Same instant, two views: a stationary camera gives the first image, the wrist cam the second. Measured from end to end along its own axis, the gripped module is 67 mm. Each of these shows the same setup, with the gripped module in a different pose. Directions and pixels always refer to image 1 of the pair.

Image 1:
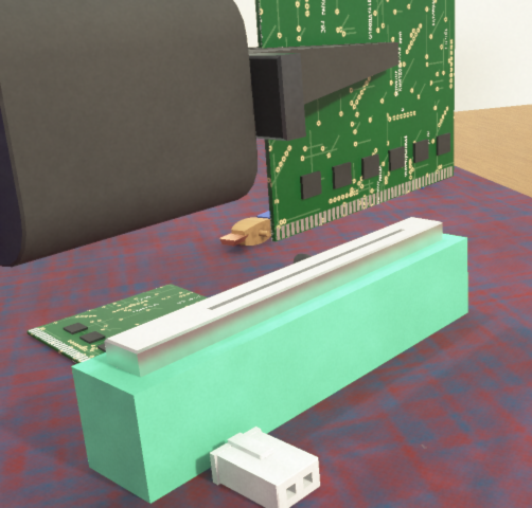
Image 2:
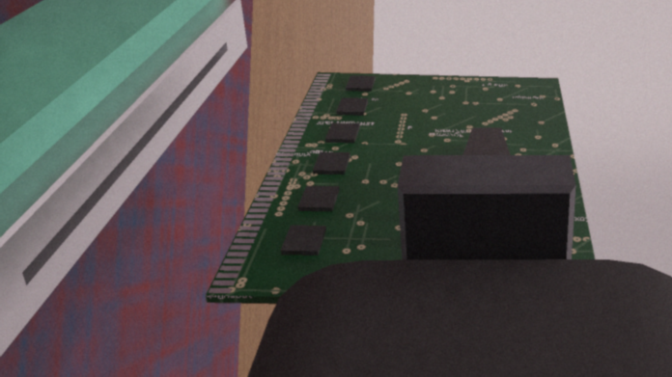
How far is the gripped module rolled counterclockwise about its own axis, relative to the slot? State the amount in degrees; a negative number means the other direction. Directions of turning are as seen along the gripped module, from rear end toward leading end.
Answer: 0.9
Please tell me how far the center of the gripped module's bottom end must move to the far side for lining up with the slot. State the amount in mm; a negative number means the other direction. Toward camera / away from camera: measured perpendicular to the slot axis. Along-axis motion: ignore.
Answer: -0.6
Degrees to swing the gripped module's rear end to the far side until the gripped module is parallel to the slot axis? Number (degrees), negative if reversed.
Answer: 1.0
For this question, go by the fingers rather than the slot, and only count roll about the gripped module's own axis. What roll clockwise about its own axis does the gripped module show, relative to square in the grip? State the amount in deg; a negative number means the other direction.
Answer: 0.0
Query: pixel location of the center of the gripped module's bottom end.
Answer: x=374, y=204

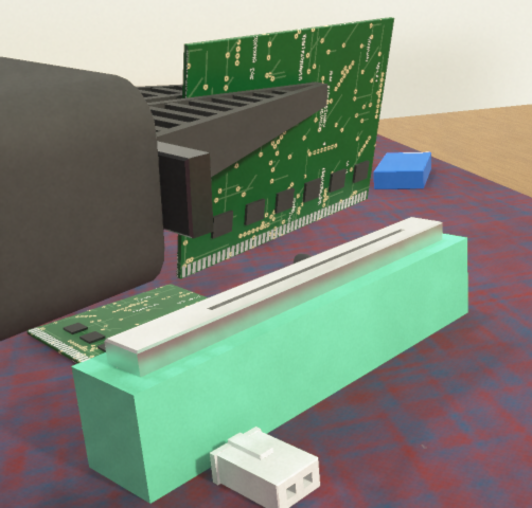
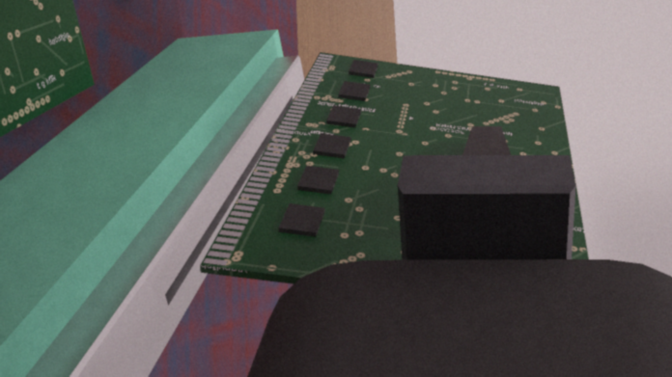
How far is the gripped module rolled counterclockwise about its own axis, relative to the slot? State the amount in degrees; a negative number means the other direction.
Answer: 3.8
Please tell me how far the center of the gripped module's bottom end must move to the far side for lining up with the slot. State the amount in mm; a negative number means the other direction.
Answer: -5.0
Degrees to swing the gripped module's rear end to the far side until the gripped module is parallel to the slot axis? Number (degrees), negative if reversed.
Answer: 10.2
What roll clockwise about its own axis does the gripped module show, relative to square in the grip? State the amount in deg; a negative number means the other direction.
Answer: 0.1
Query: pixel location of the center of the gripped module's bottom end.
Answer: x=284, y=233

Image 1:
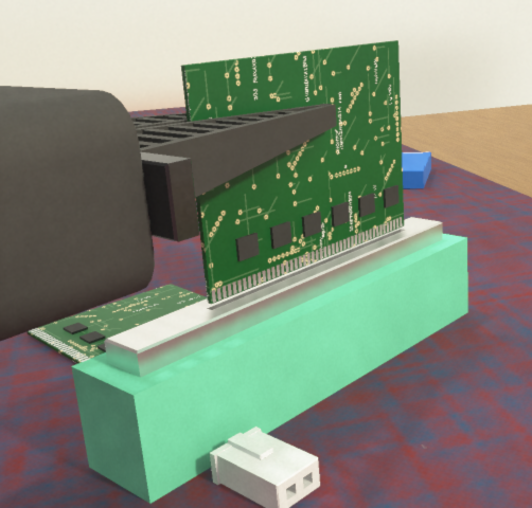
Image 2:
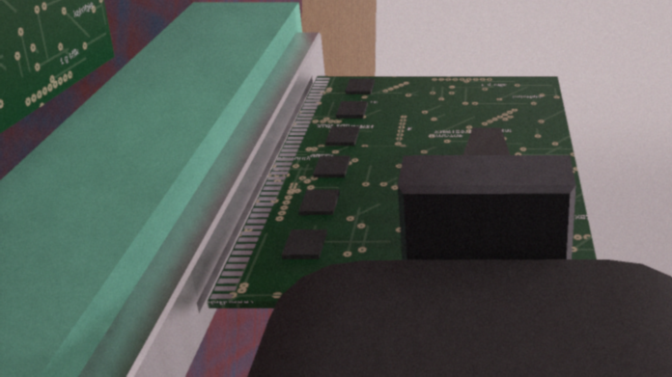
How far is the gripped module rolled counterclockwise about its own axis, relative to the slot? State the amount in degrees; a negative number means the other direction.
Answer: 0.0
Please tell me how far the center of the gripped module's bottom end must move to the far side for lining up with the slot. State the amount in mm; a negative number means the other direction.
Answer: -0.3
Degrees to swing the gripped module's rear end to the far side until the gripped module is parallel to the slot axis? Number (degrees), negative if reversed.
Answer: 0.0
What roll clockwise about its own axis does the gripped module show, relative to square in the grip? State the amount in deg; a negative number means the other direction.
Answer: 0.0
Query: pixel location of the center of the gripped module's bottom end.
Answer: x=318, y=260

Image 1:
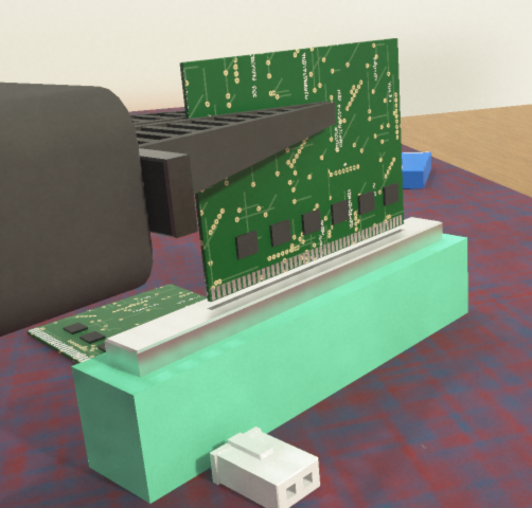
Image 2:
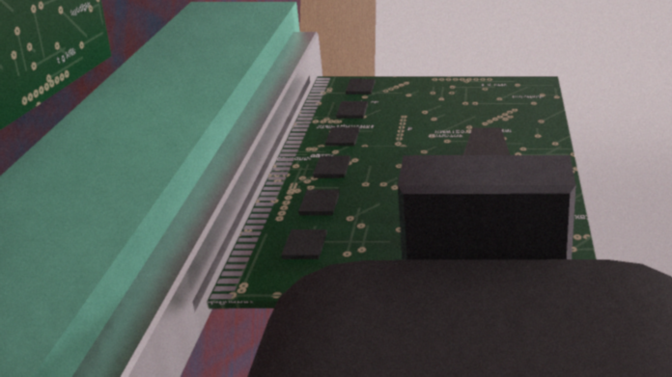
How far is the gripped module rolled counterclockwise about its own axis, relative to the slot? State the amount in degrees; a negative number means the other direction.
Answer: 0.0
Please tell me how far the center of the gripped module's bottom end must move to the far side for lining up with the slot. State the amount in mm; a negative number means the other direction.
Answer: -0.1
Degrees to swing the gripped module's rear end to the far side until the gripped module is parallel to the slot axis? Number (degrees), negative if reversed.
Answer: 0.0
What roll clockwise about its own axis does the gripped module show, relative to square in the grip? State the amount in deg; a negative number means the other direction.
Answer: 0.0
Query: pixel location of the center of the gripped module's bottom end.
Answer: x=318, y=258
